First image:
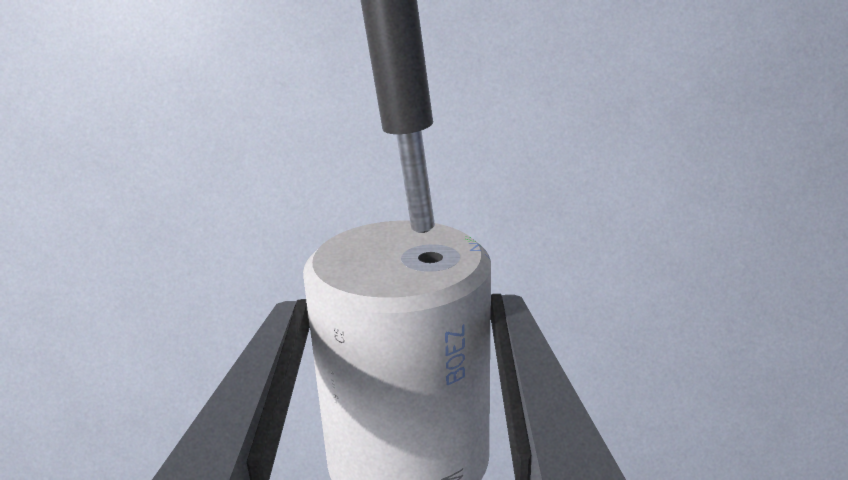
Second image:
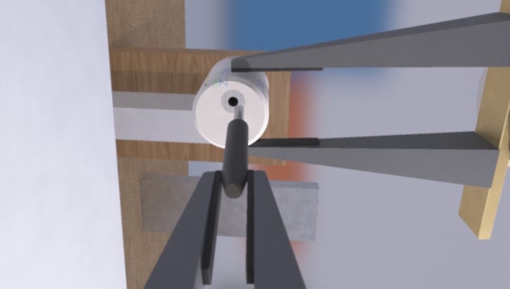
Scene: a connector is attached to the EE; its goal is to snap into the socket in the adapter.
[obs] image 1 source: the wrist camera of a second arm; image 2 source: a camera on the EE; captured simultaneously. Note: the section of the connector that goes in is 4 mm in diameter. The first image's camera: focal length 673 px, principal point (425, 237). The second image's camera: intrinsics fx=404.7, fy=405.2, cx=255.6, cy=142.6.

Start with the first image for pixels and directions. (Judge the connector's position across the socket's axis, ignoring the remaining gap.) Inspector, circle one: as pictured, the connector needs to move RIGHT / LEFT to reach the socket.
Right
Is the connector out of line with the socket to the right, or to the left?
left
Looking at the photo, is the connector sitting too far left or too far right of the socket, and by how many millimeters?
Too far left, 1.0 mm
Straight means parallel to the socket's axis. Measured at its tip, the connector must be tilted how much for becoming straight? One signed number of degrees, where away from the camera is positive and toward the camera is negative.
-2°
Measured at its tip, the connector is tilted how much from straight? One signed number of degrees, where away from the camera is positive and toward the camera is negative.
+2°
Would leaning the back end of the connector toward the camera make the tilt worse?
Yes
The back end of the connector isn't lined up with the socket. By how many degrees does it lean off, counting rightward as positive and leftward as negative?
-6°
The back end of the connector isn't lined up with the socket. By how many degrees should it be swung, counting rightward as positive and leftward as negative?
+6°
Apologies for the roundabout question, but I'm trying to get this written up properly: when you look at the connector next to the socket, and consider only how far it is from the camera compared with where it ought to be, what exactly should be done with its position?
Move it farther from the camera
